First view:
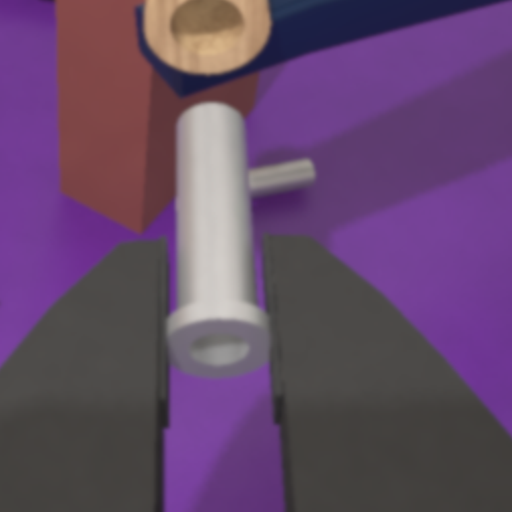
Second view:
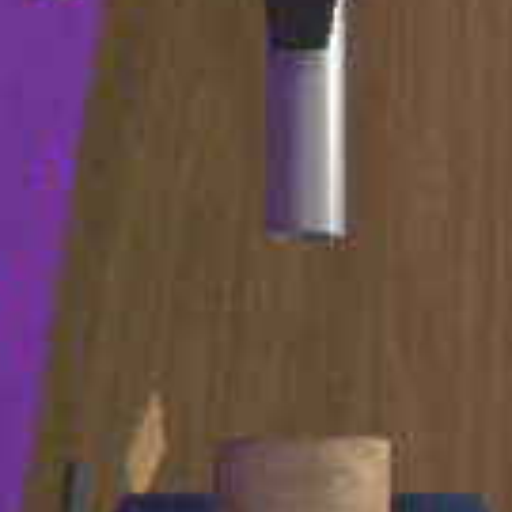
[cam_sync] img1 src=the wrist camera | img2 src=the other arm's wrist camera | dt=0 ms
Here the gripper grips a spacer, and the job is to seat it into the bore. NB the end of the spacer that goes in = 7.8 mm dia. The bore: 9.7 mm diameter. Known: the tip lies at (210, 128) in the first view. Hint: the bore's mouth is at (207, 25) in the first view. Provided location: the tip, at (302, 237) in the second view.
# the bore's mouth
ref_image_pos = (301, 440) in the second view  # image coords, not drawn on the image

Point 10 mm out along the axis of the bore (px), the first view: (209, 76)
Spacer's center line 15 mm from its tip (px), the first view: (214, 231)
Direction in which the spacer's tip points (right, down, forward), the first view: [-0.02, -0.71, 0.70]
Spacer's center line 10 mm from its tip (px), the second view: (303, 136)
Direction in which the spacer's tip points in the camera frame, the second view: [0.00, 0.96, -0.30]
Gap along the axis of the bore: 18.9 mm
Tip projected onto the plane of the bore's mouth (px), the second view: (301, 440)
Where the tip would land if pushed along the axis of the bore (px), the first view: (207, 25)
